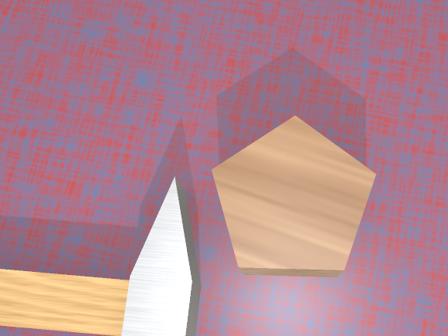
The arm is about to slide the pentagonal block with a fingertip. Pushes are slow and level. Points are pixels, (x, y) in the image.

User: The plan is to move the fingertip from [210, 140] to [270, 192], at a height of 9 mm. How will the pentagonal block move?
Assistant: It slides along with almost no turn.
